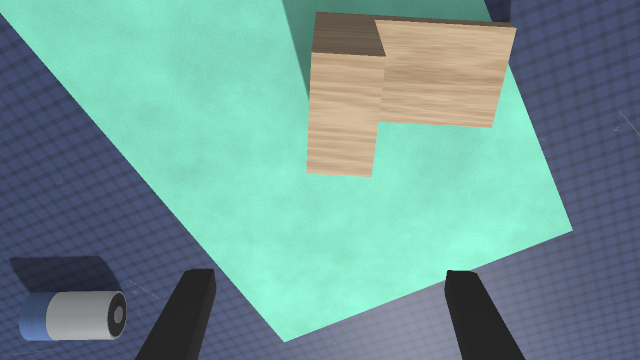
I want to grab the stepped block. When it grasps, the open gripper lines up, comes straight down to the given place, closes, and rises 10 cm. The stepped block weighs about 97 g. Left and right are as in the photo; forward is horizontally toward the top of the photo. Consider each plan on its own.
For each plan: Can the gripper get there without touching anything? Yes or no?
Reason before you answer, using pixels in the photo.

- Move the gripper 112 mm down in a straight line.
Path of the gripper's tip: (329, 279) to (330, 106)
Height above the table: 174 mm to 63 mm
Nothing is in the way.
Answer: Yes

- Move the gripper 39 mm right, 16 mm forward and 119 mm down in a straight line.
Path of the gripper's tip: (329, 279) to (421, 65)
Height above the table: 174 mm to 55 mm
After 109 mm, a finger hits the stepped block at (331, 76).
Answer: No

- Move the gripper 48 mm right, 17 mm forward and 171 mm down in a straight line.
Path of the gripper's tip: (329, 279) to (422, 32)
Height above the table: 174 mm to 3 mm
After 106 mm, a finger hits the stepped block at (318, 85).
Answer: No

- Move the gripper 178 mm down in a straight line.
Path of the gripper's tip: (329, 279) to (330, 59)
Height above the table: 174 mm to -4 mm
After 165 mm, a finger hits the stepped block at (393, 73).
Answer: No
